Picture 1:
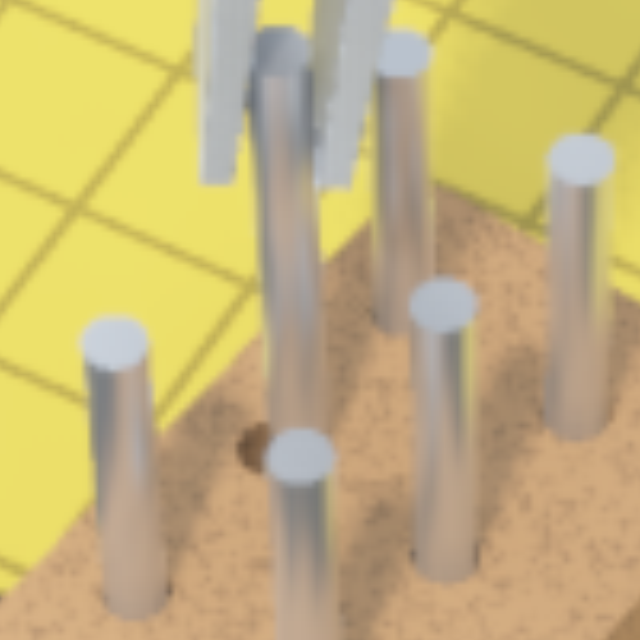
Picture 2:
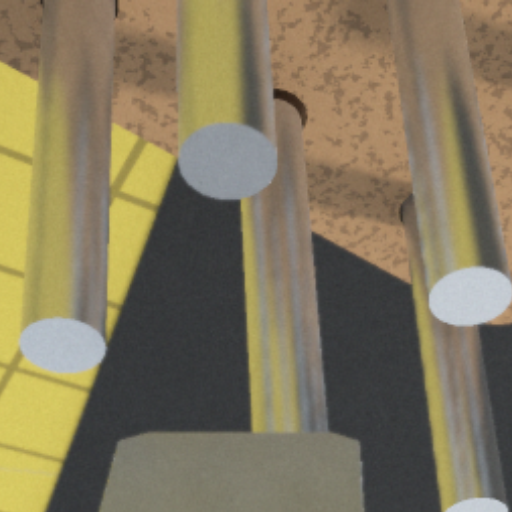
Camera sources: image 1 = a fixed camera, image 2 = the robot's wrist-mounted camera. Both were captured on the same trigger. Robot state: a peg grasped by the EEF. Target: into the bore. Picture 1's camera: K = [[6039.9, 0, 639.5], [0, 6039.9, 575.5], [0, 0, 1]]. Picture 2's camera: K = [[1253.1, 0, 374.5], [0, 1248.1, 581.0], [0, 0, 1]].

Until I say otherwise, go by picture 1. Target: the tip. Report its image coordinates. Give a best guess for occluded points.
[298, 418]
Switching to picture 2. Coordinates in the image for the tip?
[269, 124]
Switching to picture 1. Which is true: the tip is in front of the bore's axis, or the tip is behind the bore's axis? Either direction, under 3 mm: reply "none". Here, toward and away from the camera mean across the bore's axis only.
none
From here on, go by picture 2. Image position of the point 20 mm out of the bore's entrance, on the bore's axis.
[285, 305]
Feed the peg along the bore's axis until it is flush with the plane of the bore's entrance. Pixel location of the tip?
[267, 94]
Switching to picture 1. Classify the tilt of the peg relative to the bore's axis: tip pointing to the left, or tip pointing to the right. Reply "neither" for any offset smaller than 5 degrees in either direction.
neither
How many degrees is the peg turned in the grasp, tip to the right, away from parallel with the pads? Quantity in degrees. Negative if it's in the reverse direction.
8.0
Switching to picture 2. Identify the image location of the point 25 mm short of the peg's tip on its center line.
[286, 379]
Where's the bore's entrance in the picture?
[272, 117]
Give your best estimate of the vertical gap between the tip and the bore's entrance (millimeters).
3.5 mm
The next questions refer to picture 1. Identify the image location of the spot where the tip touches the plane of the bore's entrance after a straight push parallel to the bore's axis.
[299, 444]
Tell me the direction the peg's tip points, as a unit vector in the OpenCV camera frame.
[-0.01, 0.57, 0.82]
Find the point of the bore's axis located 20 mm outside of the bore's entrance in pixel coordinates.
[264, 294]
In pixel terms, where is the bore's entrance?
[272, 448]
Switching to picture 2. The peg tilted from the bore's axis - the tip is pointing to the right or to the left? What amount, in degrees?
left, 0.2 degrees
